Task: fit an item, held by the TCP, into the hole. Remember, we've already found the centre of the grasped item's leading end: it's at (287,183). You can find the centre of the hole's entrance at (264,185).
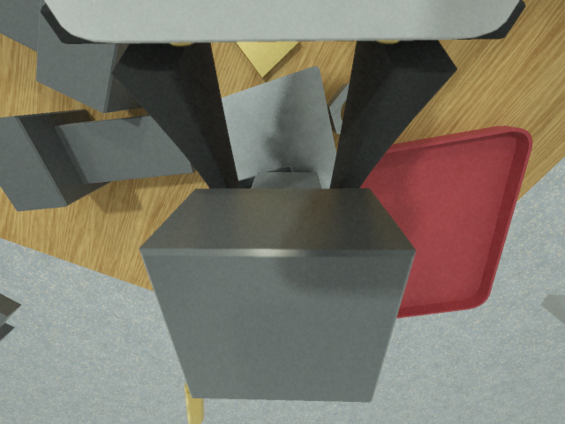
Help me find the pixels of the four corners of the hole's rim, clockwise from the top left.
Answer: (232,183), (289,166), (296,187), (240,203)

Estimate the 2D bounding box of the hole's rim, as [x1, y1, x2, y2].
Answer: [232, 166, 296, 203]

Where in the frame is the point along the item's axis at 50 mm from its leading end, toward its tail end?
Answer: (285,219)

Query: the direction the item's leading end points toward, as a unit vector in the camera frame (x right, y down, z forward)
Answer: [0.03, -0.47, 0.88]

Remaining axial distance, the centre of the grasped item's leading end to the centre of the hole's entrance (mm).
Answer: 2.6 mm

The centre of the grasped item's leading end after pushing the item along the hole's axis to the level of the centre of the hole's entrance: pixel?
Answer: (287,181)

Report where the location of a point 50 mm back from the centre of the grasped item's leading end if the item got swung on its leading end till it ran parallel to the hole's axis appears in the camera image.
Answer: (289,218)

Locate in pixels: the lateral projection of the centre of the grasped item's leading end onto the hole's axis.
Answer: (264,187)

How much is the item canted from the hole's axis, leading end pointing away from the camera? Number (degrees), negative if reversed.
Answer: -0.8

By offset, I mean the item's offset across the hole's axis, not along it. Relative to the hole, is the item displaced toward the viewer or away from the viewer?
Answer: Toward the viewer

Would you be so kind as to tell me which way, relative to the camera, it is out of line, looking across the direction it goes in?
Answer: Toward the camera

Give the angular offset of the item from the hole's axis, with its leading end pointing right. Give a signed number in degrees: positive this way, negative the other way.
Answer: 2.0

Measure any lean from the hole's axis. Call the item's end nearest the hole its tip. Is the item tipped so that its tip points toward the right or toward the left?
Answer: Its tip points toward the right.

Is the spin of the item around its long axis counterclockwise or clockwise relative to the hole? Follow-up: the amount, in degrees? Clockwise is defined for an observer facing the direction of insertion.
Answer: clockwise, 16.0 degrees

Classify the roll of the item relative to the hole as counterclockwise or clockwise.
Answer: clockwise

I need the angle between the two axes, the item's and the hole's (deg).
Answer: 2.2 degrees
